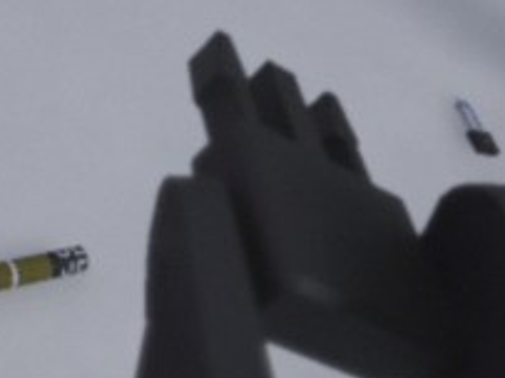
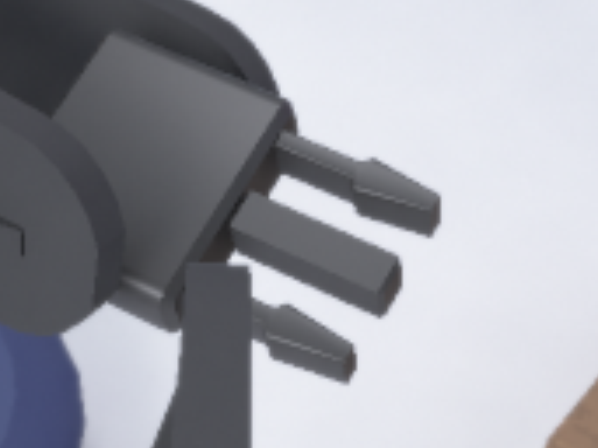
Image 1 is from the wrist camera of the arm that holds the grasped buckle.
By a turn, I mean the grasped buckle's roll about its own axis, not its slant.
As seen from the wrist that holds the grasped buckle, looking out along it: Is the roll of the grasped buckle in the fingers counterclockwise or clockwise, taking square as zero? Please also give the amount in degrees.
clockwise, 30.7°
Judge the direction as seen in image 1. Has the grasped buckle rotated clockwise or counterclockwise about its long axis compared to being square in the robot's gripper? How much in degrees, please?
clockwise, 30.7°
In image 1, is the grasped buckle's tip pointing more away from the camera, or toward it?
away
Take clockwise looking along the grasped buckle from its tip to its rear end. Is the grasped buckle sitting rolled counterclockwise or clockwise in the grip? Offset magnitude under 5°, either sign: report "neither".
counterclockwise
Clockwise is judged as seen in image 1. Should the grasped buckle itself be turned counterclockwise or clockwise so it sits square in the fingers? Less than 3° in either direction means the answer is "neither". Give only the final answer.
counterclockwise
